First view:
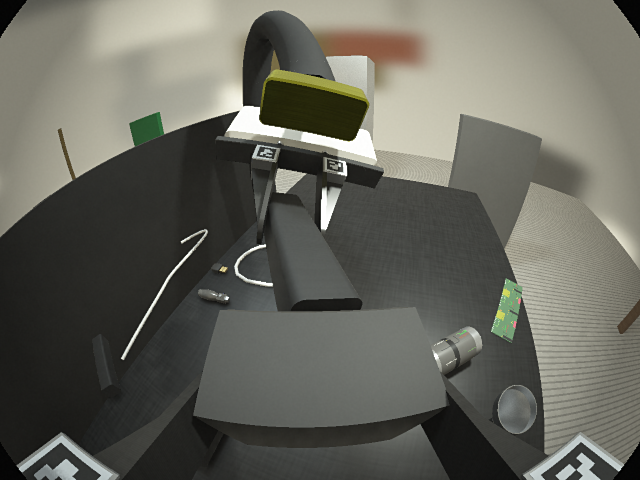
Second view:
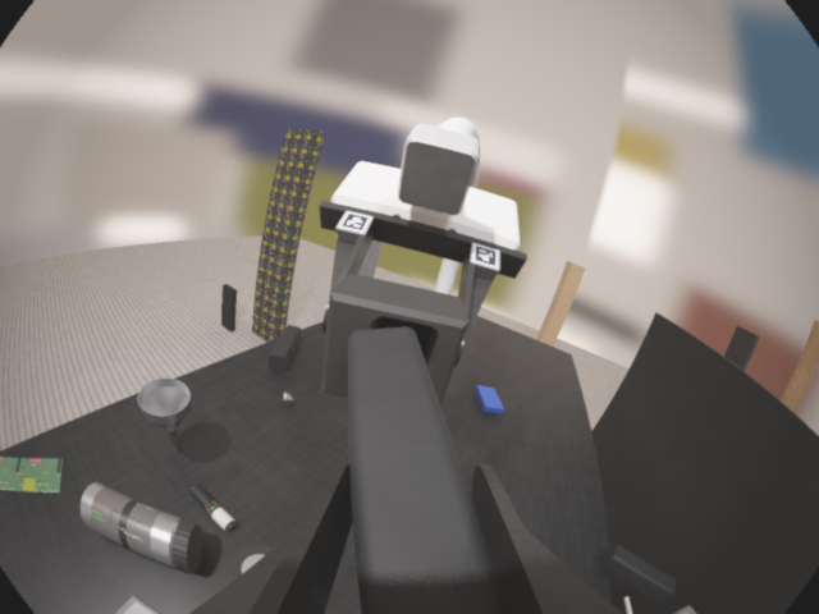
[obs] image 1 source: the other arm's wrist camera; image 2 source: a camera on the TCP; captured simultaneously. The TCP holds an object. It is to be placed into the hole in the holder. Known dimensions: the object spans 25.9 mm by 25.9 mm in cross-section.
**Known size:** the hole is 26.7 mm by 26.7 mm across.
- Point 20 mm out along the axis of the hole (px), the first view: (304, 297)
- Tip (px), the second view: (383, 356)
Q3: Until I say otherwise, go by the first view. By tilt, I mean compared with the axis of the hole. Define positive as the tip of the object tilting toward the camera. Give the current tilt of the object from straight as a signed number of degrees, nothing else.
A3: 4
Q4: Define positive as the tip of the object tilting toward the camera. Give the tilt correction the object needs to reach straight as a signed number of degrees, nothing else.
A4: -4
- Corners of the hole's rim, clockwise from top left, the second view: (374, 316), (440, 330), (424, 383), (364, 371)
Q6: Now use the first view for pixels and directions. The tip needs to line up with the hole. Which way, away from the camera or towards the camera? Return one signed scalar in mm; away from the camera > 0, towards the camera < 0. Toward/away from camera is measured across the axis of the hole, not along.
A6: -0.3
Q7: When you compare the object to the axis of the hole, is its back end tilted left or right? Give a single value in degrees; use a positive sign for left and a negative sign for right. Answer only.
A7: 13
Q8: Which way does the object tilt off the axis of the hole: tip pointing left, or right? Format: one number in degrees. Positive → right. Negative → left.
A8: 13
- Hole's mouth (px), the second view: (400, 352)
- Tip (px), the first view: (322, 325)
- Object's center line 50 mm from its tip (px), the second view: (401, 464)
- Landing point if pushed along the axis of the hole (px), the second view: (385, 348)
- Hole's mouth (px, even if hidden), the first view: (304, 340)
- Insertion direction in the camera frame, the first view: [0.05, 0.56, -0.83]
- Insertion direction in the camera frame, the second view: [0.05, -0.35, 0.94]
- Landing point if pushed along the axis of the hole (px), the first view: (323, 340)
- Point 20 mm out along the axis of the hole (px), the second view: (396, 379)
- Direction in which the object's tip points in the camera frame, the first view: [0.28, 0.48, -0.83]
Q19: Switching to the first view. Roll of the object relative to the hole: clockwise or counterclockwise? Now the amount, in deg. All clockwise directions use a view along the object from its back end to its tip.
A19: Counterclockwise, 12 degrees
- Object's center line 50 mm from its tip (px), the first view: (295, 251)
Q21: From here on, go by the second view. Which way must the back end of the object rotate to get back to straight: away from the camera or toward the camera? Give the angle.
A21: Toward the camera, 5°
